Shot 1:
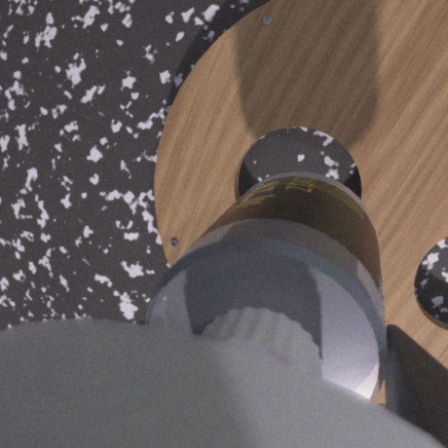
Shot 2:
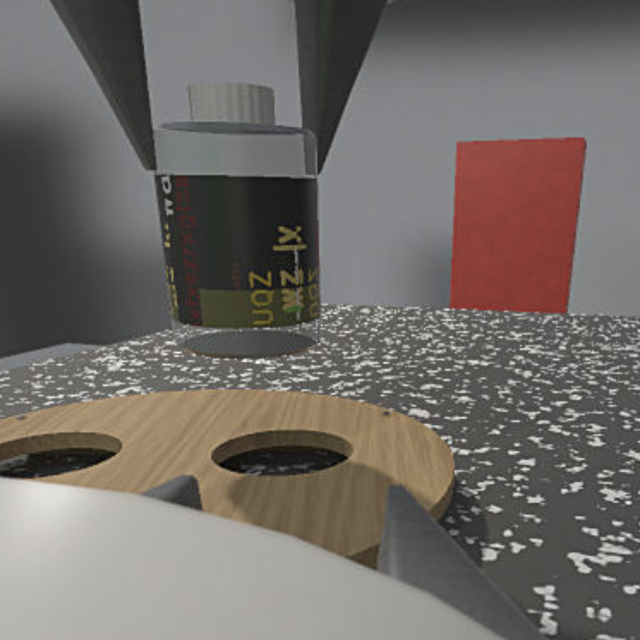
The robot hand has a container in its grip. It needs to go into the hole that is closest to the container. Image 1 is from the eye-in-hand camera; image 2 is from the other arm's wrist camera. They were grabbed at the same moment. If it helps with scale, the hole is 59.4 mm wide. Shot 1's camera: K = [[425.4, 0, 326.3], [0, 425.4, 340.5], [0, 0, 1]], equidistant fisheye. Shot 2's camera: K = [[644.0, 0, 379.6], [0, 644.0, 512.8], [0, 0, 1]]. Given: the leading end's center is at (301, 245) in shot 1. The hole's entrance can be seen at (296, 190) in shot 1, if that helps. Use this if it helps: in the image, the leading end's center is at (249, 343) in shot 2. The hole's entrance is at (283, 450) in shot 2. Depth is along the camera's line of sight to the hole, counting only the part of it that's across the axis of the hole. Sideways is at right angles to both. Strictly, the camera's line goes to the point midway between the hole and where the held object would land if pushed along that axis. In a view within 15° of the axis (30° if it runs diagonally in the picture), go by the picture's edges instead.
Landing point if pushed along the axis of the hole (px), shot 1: (313, 210)
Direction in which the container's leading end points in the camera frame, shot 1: [0.08, -0.55, 0.83]
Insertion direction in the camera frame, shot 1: [0.08, -0.58, 0.81]
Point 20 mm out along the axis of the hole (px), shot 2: (279, 404)
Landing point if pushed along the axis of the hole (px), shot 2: (258, 447)
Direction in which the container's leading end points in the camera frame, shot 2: [-0.02, 0.89, 0.45]
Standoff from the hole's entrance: 44 mm
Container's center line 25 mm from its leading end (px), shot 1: (291, 272)
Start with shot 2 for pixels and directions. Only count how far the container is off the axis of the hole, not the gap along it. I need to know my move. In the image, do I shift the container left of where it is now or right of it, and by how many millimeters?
Right of it, 10 mm
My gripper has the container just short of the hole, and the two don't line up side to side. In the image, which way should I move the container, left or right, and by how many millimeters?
Right, 10 mm
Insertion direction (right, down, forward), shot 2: [0.00, 0.91, 0.42]
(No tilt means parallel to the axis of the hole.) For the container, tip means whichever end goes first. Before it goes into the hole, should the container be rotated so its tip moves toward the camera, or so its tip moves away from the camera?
It should be rotated so its tip moves toward the camera.
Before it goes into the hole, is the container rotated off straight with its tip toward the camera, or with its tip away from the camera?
It's rotated with its tip away from the camera.
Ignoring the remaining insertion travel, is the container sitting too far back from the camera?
Yes.
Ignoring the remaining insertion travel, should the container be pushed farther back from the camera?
No.
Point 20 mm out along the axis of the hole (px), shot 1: (290, 202)
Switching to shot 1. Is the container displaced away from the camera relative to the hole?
Yes
